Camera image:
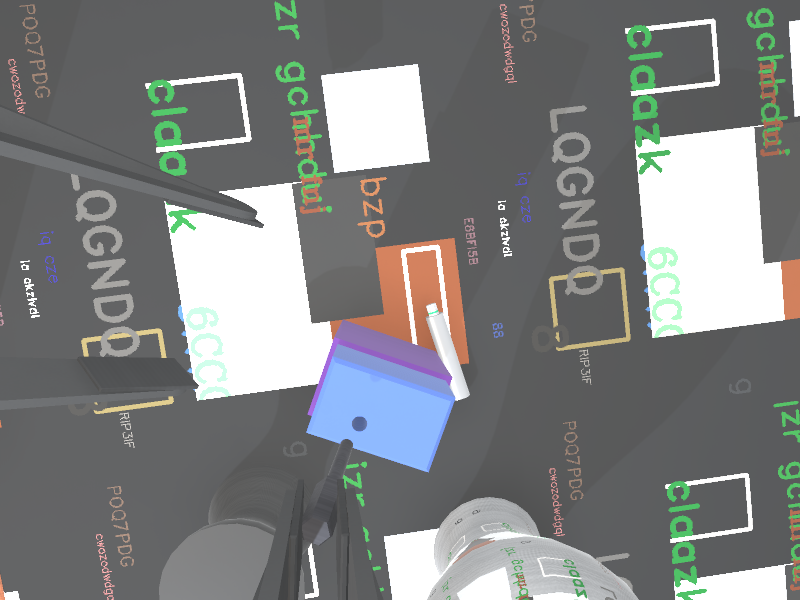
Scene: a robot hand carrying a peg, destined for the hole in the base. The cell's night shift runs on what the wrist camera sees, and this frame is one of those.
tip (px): [346, 445]
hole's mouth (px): [359, 423]
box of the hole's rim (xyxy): [351, 416, 367, 431]
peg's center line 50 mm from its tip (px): [317, 525]
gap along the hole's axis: 13 mm
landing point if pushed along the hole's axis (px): [348, 433]
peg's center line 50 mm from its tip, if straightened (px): [337, 509]
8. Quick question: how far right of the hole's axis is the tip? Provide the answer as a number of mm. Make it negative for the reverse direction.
-4
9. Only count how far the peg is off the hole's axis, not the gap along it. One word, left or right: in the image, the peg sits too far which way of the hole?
left
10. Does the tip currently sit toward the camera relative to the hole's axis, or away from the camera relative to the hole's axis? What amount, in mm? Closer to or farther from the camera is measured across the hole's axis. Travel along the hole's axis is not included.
away, 4 mm
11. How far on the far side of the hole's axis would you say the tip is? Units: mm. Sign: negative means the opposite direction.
4
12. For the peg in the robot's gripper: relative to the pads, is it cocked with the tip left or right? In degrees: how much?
right, 11°
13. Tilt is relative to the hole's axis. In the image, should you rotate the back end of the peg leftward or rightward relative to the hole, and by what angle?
Rightward, 6°
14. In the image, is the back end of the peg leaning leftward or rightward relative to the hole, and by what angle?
Leftward, 6°
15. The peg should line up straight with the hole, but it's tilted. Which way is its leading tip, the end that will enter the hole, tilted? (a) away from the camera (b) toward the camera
b
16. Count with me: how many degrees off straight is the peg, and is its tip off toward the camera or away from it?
6 degrees, toward the camera.
